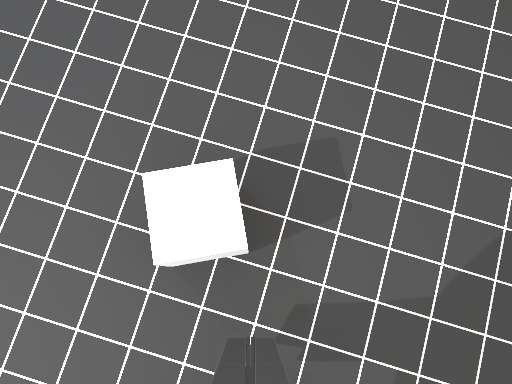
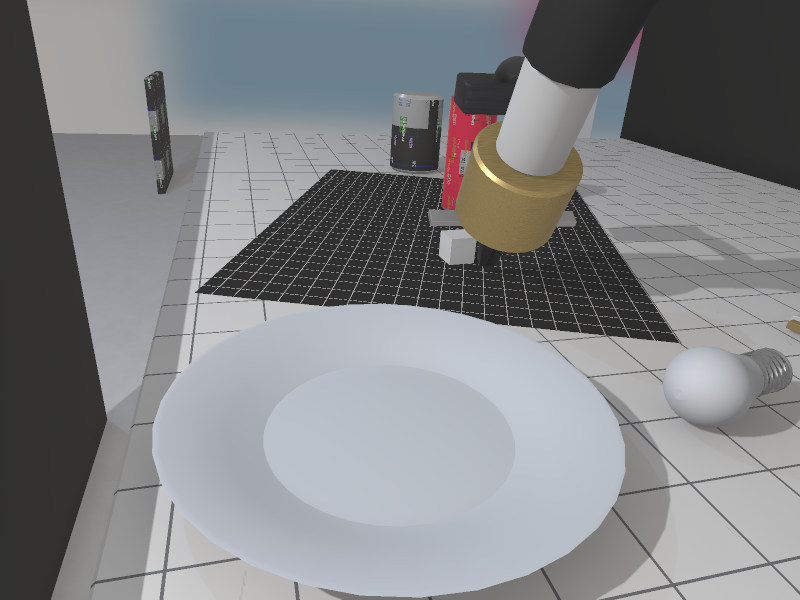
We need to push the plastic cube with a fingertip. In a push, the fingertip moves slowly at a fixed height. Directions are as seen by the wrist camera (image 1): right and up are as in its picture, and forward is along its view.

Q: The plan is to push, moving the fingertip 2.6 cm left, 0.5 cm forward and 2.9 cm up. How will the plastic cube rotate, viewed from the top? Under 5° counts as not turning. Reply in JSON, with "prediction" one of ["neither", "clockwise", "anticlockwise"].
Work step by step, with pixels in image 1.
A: The push goes from [250, 351] to [161, 243].
In image 1, it goes mostly up.
The center of mass is at [199, 216].
The push's line passes left of the center of mass.
Pushing up, left of the center of mass, turns it clockwise.
Answer: {"prediction": "clockwise"}

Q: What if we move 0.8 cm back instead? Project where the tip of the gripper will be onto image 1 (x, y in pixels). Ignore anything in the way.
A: [250, 364]

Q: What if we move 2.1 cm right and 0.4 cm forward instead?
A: [322, 345]
